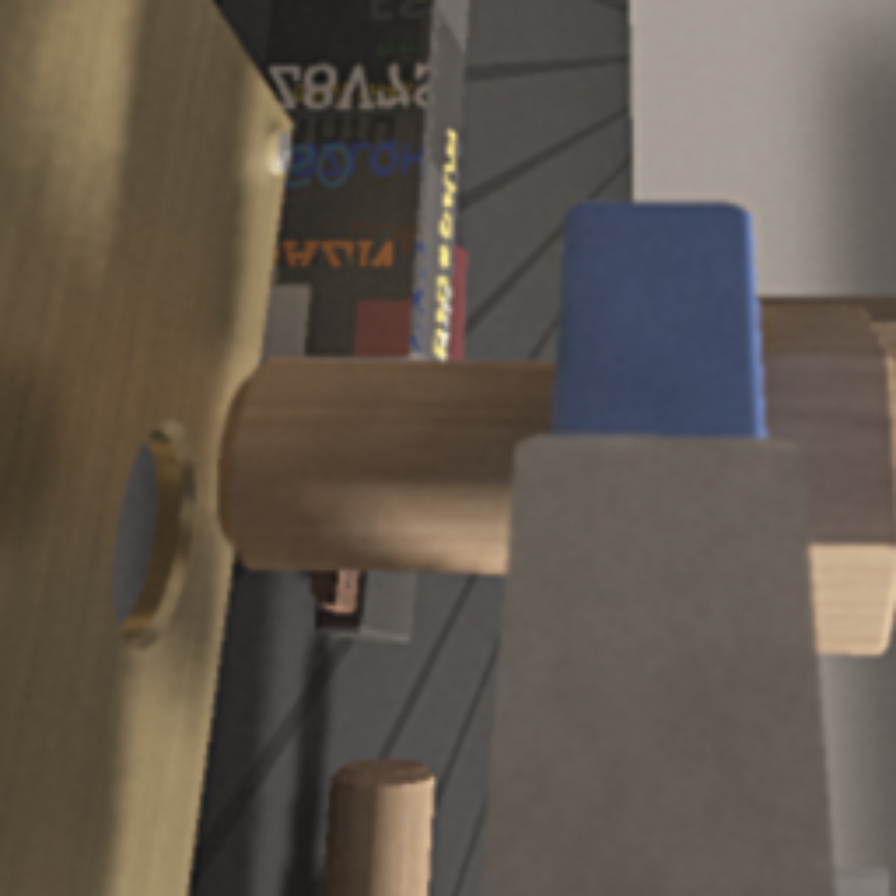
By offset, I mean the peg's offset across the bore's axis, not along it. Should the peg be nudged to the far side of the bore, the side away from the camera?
Yes

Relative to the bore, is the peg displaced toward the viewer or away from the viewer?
Toward the viewer

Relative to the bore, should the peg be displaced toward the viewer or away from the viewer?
Away from the viewer

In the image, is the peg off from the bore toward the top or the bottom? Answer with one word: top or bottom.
top
